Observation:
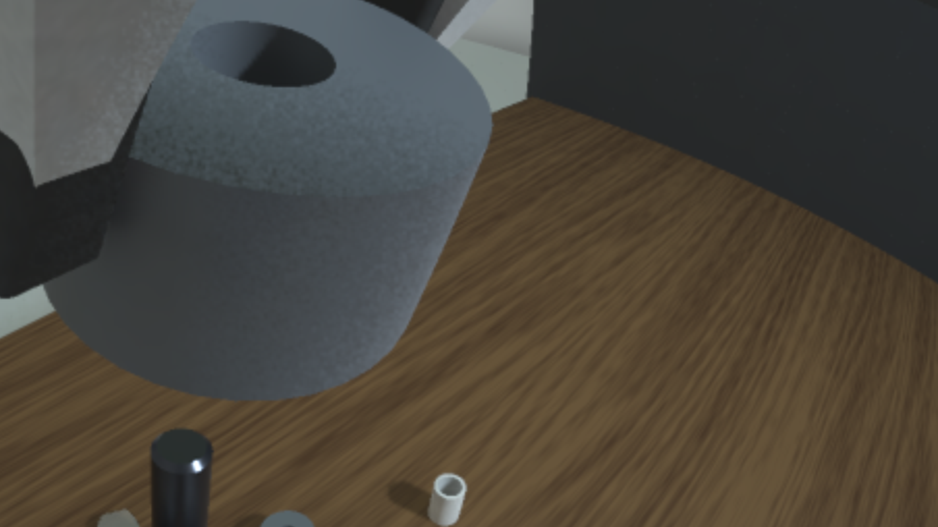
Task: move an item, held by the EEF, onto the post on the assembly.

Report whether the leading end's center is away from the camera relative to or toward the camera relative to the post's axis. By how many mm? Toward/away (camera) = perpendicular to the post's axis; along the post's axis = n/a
Toward, 3 mm

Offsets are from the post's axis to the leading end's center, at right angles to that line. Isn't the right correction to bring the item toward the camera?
No

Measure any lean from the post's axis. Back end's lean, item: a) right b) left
a

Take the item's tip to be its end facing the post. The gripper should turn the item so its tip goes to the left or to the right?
So the tip goes to the right.

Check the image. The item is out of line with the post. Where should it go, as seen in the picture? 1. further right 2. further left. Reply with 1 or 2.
2

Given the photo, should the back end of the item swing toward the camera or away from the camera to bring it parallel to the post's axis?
Away
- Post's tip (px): (181, 445)
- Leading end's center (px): (229, 245)
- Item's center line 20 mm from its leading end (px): (261, 66)
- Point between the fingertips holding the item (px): (229, 163)
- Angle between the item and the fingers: 14°
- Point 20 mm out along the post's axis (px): (185, 319)
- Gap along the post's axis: 31 mm
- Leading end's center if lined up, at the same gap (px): (188, 231)
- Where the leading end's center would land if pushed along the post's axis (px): (214, 461)
